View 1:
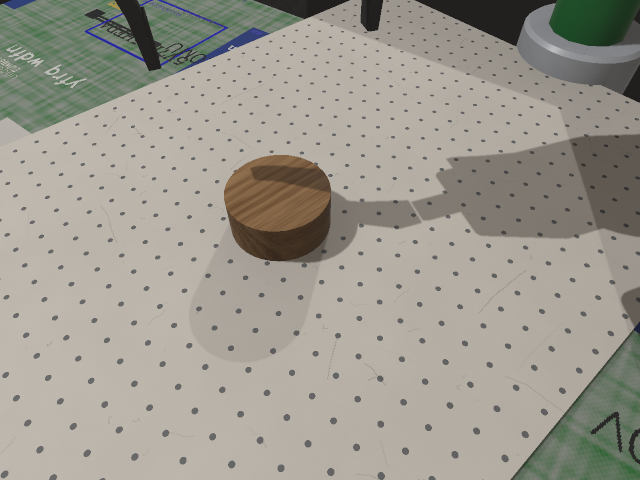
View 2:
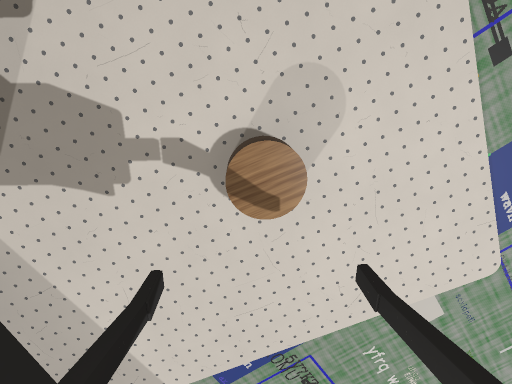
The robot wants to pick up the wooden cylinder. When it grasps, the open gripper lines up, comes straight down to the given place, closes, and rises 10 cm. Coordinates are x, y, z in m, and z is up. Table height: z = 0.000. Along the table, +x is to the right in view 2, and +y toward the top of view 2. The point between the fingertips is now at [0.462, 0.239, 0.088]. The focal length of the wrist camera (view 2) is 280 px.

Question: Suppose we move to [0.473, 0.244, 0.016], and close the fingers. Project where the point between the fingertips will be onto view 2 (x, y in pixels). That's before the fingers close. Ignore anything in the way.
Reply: [268, 210]

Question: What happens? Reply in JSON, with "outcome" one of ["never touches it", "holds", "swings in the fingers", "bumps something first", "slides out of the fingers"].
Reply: {"outcome": "slides out of the fingers"}

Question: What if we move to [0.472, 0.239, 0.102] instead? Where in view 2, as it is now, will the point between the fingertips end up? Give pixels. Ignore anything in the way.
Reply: [286, 294]

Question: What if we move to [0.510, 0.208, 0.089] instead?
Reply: [351, 324]

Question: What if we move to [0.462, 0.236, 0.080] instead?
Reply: [260, 272]

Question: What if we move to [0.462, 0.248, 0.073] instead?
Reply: [258, 245]
